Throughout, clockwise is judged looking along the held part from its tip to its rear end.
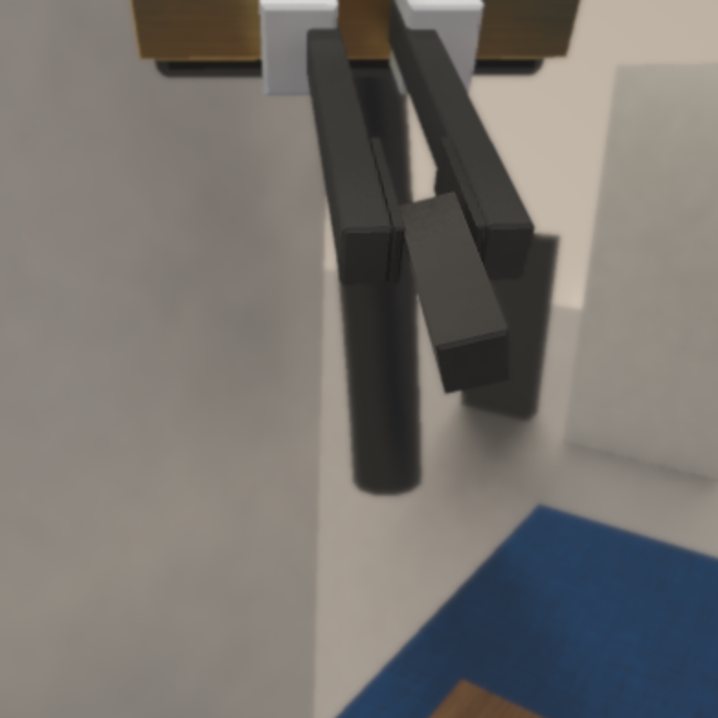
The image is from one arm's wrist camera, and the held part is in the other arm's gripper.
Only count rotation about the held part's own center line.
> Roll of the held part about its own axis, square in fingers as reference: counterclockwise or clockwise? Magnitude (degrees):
15° counterclockwise
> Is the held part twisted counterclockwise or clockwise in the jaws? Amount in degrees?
15° counterclockwise
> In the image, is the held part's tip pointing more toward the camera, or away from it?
Toward
